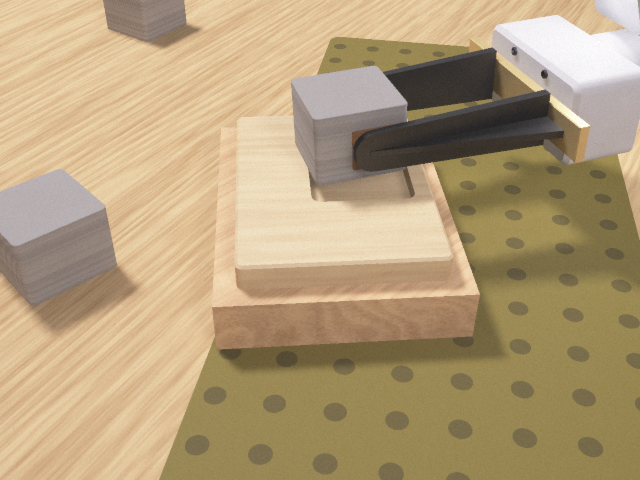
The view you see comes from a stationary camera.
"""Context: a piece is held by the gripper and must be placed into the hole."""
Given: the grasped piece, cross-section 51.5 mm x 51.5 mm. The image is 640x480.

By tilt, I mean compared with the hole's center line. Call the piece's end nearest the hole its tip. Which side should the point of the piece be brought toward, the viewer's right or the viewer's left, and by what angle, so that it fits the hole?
The viewer's left, 3°
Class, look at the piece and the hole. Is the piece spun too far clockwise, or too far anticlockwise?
anticlockwise
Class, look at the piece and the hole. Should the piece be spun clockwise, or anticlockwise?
clockwise
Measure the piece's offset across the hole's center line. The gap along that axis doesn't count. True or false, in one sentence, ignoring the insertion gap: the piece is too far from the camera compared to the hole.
True, it is too far from the camera.
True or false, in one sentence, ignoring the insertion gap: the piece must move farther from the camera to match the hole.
False, it must not move farther from the camera.
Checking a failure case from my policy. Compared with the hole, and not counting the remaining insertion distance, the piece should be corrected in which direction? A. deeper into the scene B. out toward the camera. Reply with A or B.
B
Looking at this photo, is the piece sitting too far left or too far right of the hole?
It's sitting too far left.
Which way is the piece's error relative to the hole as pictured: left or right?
Left
